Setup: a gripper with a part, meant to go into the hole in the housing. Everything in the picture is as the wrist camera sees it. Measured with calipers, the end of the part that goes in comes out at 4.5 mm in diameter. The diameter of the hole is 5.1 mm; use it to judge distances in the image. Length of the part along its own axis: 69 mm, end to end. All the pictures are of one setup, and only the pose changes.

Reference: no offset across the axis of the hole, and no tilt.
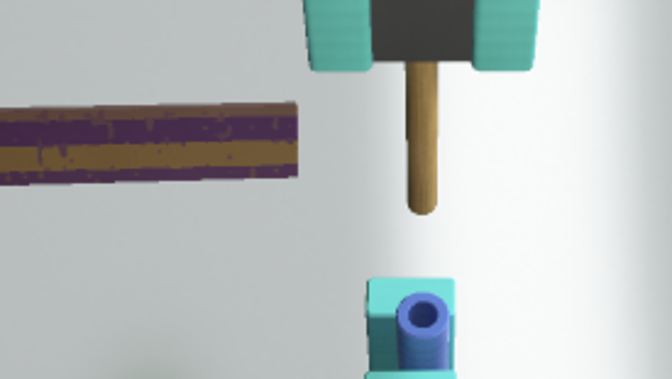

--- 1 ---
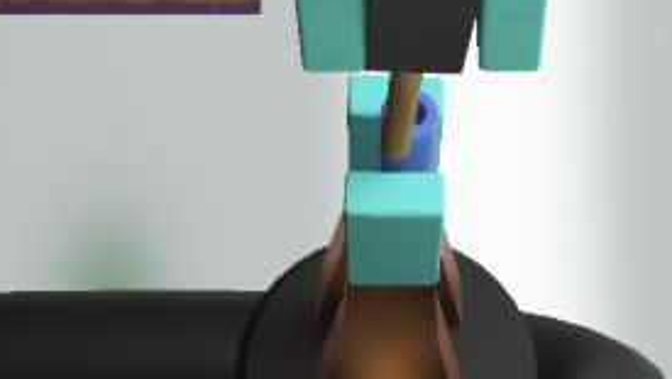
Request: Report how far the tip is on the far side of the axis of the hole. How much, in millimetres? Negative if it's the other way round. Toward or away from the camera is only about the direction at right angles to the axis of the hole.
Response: -7
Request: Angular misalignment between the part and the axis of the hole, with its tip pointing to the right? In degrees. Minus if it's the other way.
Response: -2.8
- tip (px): (394, 146)
